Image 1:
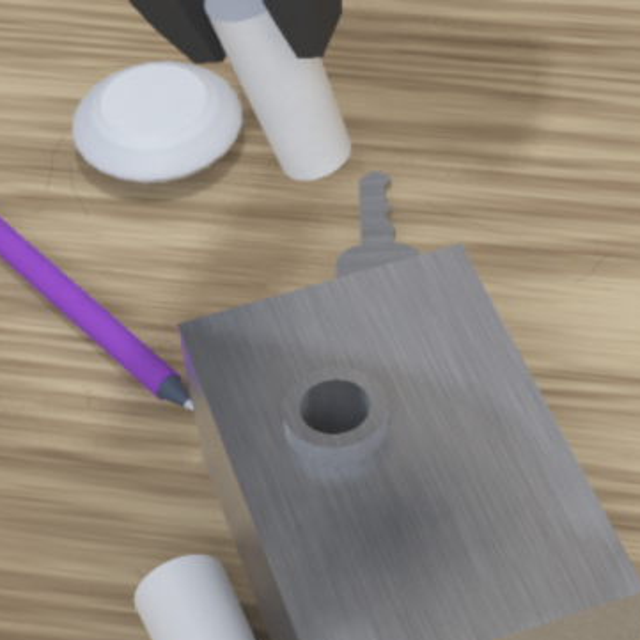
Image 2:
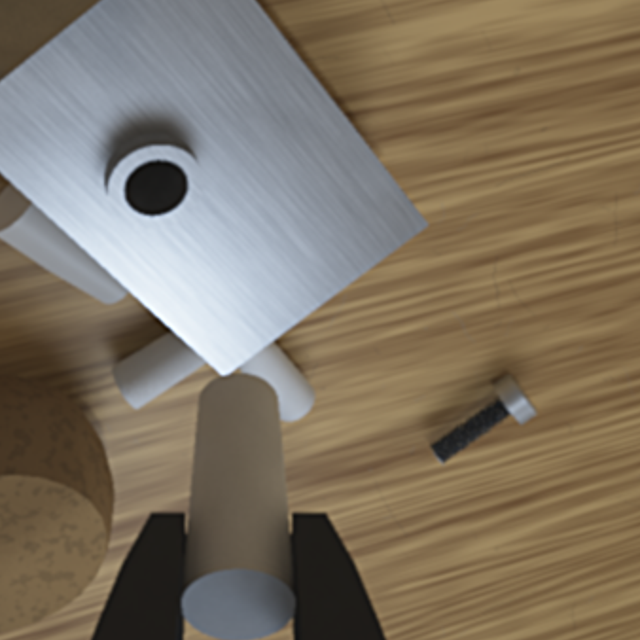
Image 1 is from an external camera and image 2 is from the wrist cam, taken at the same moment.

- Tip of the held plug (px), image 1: (316, 154)
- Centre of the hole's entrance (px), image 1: (334, 406)
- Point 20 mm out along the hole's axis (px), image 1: (327, 336)
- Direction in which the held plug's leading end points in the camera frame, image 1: [0.28, 0.64, 0.72]
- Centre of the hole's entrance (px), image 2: (156, 188)
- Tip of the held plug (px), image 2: (238, 402)
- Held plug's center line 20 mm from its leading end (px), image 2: (238, 513)
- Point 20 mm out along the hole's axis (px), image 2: (174, 241)
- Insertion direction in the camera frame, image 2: [-0.24, -0.46, 0.85]
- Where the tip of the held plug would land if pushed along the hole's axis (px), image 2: (161, 186)
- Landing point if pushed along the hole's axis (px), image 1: (341, 406)
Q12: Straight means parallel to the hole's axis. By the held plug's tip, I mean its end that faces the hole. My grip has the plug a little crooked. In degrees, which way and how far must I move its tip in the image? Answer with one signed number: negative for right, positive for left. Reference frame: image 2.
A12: 14°
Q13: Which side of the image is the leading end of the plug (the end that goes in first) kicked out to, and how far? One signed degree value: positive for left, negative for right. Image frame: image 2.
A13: -14°
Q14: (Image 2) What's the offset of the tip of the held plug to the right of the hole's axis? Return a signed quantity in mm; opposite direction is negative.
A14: 1
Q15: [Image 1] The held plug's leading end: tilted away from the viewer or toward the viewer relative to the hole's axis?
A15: Toward
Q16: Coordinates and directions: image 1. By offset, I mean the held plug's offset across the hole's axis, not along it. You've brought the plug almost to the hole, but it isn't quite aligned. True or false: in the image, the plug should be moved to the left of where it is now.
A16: True
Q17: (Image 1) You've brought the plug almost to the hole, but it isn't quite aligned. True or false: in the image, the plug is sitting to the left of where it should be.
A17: False
